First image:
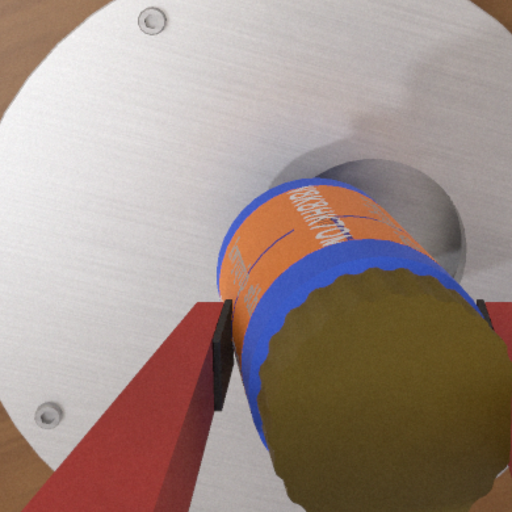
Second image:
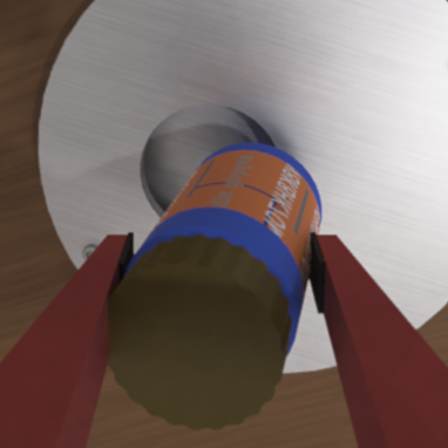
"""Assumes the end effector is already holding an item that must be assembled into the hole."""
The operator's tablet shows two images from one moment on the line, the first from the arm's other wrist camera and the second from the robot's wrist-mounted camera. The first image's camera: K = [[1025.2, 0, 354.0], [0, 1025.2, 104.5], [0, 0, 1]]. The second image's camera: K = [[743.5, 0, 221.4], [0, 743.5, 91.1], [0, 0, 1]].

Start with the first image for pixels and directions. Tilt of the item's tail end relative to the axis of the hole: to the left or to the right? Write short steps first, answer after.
Leading end at x=309, y=267
50 mm back along its center line: x=365, y=362
If it were straight, that would be at x=328, y=373
The difference has a component of 38.5 px to the right
At about 6.43 px/mm, that's 38.5 / 6.43 = 6.0 mm
Its tail end leans asin(6.0 / 50) = 7° that way, so its leading end points to the left
So: Right
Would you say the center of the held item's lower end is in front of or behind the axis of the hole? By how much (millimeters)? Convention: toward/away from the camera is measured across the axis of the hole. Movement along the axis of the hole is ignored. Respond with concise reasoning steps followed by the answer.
The first image: leading end at x=309, y=267, hole at x=370, y=254
The second image: leading end at x=254, y=204, hole at x=210, y=173
Let g be the gap along the axis, d the offset away from the first image's camera, and s the offset to the right in the first image
s ≈ -13.2 mm
In the first image it looks -1.8 mm out along the axis: 0.34 g + 0.94 d + 0.08 s = -1.8
In the second image it looks 4.1 mm out along the axis: 0.35 g - 0.78 d + 0.51 s = 4.1
Solving: g = 16.2 mm, d = -6.6 mm
So: In front, 6.6 mm
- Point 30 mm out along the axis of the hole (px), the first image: x=388, y=303
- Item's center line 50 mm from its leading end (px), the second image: x=214, y=294
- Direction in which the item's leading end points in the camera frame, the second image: [0.22, -0.25, 0.94]
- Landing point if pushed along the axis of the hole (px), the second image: x=257, y=184
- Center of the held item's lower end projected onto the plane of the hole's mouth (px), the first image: x=305, y=242
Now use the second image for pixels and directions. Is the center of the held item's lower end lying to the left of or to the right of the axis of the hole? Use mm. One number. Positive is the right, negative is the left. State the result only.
14.7
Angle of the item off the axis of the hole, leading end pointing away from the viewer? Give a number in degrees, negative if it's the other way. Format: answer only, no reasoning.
-3
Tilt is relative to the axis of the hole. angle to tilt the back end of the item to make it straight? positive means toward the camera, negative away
+3°
